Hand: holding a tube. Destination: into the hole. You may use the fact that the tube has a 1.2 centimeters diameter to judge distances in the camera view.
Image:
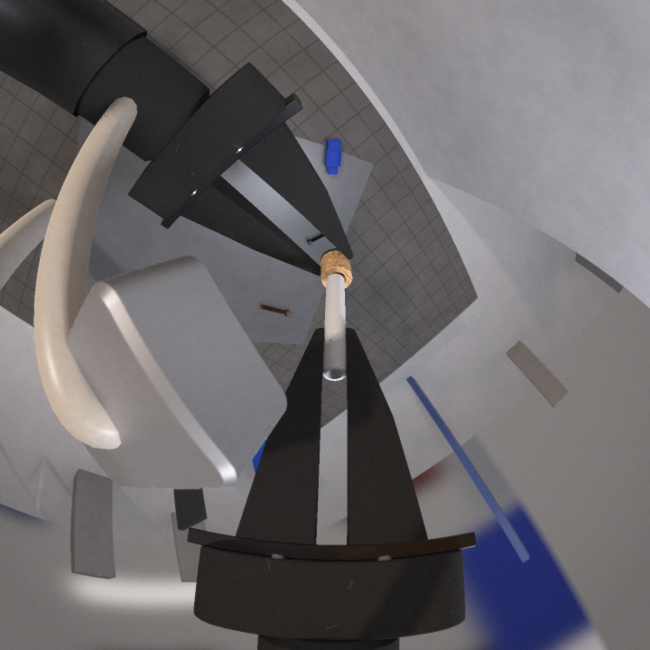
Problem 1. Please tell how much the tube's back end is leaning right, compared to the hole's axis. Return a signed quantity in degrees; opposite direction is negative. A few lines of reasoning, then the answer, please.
Tip at [335, 280]
50 mm back along its center line: [335, 336]
If it were straight, that would be at [340, 339]
The difference has a component of 4.9 px left
At about 1.81 px/mm, that's 4.9 / 1.81 = 2.7 mm
Its back end leans asin(2.7 / 50) = 3° that way, so its tip points right
So: -3
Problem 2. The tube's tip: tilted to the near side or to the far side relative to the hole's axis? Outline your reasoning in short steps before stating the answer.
If it were straight, the tube would be seen about 41° from end-on
It's seen about 37° from end-on
Its back end leans 41 - 37 = 4° to the near side, so its tip points to the far side
So: far side
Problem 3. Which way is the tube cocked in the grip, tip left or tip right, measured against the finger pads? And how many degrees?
0 deg
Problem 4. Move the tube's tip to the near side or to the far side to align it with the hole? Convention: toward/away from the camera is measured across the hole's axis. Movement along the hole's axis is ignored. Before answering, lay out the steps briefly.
Tip at [335, 280], hole at [336, 279]
Gap along the axis ≈ 6.2 mm
Pushed straight in, it lands at [334, 274]
Its miss has a component of 4.6 px to the near side
Scale that way ≈ 1.1 px/mm
Offset = 4.6 / 1.1 = 4.2 mm
So: far side
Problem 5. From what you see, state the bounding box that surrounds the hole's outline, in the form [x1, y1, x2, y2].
[327, 272, 345, 286]
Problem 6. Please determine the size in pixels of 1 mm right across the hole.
1.4
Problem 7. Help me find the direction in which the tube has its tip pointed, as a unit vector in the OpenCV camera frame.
[0.03, -0.72, 0.70]
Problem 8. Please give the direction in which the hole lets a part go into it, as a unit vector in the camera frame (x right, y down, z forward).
[-0.03, -0.76, 0.65]
